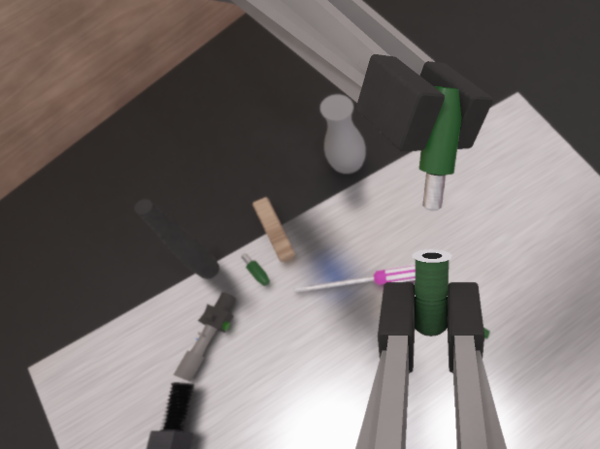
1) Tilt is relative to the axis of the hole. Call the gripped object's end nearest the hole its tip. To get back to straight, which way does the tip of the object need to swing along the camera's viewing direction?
Toward the camera
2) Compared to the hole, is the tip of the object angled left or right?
Left.
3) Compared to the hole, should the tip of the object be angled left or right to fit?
Right.
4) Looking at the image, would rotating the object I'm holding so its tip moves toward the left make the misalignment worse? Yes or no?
Yes
